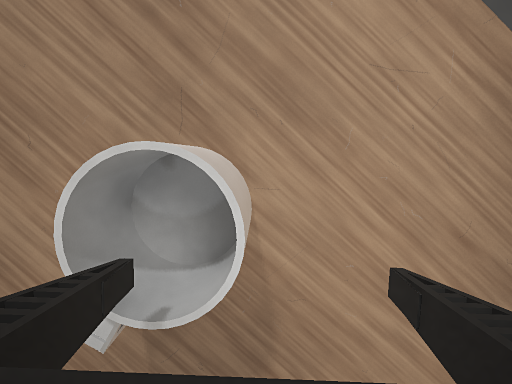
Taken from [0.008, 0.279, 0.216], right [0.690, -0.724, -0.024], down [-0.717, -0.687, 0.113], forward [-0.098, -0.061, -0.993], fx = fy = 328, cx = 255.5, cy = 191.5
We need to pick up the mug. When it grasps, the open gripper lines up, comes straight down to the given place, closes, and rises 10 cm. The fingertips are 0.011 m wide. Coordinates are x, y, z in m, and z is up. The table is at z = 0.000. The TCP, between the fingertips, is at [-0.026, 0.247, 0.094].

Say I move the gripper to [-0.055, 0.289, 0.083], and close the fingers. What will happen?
The fingers miss it, and close on air.

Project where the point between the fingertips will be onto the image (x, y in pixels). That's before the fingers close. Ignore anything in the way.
[140, 247]

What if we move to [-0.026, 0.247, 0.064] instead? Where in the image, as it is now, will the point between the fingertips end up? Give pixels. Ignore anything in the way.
[260, 254]

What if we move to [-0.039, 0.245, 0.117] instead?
[237, 337]

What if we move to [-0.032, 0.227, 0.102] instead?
[288, 334]

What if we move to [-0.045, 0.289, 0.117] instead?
[120, 256]
